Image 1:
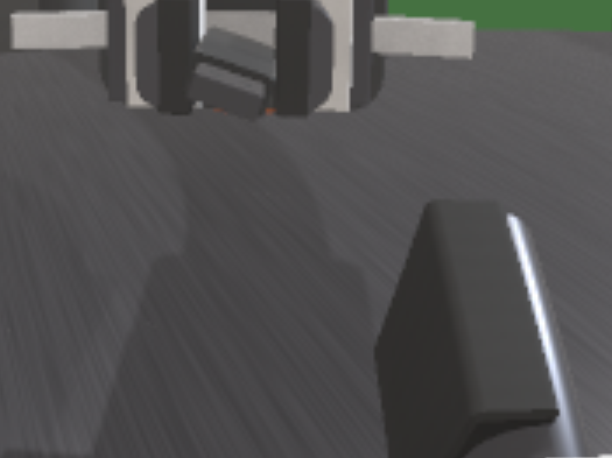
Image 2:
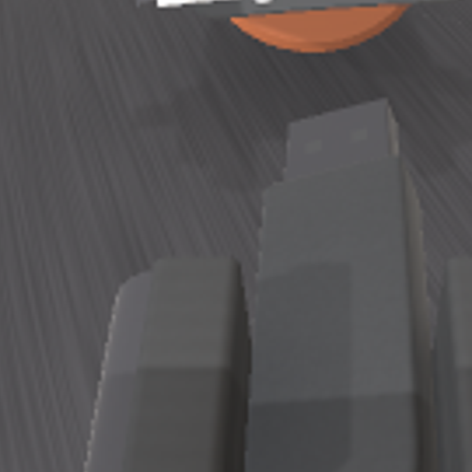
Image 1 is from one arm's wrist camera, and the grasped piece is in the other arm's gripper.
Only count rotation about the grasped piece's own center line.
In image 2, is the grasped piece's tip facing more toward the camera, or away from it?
Away
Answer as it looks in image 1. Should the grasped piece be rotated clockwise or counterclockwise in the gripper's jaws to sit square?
Counterclockwise
